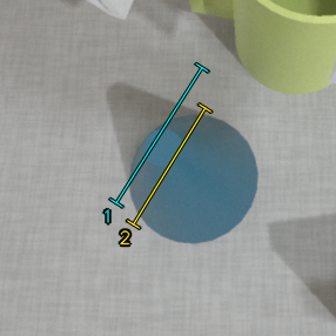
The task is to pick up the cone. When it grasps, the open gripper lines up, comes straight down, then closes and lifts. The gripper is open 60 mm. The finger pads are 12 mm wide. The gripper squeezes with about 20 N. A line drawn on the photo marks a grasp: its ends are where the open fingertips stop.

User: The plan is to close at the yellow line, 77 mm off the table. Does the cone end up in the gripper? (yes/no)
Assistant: yes
